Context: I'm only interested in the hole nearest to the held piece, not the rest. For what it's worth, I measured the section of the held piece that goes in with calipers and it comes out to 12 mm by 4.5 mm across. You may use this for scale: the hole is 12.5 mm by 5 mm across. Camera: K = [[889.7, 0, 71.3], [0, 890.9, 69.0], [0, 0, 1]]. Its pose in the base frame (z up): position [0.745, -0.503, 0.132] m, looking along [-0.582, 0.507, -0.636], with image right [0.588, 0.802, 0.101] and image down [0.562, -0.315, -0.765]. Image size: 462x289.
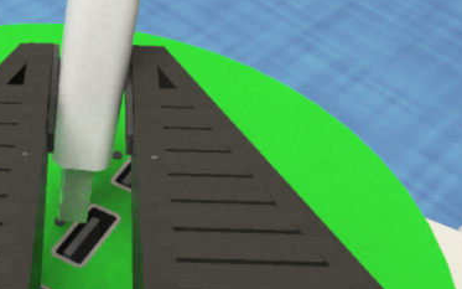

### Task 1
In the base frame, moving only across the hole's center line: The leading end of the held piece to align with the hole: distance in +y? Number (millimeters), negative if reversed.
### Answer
+2

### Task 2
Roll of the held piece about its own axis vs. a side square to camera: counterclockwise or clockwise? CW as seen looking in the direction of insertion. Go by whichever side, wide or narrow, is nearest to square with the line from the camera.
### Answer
Counterclockwise

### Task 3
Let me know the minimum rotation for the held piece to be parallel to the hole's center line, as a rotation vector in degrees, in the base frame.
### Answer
[4, -3, 0]

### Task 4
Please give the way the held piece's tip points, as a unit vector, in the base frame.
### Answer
[0.04, -0.04, -1.00]

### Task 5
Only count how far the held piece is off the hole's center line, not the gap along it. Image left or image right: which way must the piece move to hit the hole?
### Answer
Image right

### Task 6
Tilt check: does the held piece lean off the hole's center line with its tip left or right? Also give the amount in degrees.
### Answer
Left, 5°

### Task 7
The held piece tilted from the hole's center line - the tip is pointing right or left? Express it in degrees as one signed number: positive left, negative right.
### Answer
+5

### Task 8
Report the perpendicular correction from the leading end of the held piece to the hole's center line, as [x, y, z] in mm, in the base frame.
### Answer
[1.1, 2.3, 0.2]

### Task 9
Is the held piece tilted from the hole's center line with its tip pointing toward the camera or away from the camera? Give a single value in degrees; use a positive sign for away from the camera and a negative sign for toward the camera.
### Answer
-1

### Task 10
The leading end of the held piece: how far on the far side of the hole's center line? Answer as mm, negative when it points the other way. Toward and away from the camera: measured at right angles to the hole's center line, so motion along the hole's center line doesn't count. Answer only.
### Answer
-1

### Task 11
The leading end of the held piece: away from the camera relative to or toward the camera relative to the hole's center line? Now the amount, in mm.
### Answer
Toward, 1 mm

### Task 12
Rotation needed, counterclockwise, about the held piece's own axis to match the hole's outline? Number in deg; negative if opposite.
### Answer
-30

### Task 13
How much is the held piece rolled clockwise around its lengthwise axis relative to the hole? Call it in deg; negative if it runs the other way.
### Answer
-30
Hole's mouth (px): (86, 234)
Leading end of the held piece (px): (73, 195)
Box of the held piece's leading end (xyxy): [57, 168, 87, 224]
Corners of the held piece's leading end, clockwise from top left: (60, 168), (87, 171), (86, 224), (57, 221)
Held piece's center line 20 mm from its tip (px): (87, 99)
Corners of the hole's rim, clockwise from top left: (92, 206), (117, 217), (80, 265), (54, 252)
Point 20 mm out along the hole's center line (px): (91, 145)
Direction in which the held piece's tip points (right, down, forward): [-0.11, 0.80, 0.59]
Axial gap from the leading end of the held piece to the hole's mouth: 10 mm
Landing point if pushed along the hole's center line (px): (71, 236)
